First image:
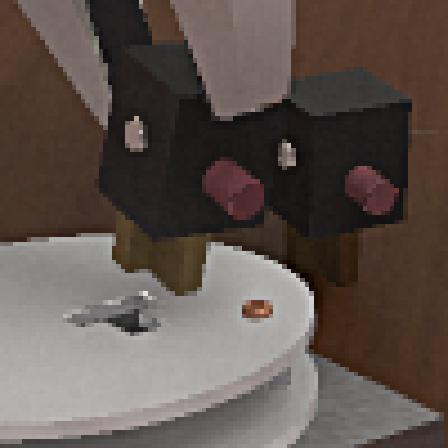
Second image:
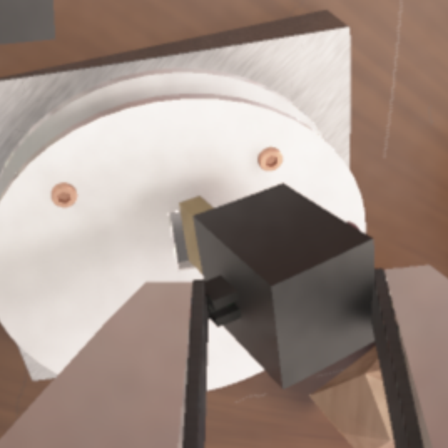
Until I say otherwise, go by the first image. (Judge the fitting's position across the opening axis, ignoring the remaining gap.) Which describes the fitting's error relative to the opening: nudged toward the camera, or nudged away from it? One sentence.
It's nudged away from the camera.
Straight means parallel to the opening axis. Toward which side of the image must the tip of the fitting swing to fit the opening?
Right
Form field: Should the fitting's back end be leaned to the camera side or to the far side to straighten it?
The back end should be leaned 10° to the far side.
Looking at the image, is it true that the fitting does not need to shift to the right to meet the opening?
Yes
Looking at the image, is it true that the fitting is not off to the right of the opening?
No
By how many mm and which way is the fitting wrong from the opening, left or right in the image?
6 mm right
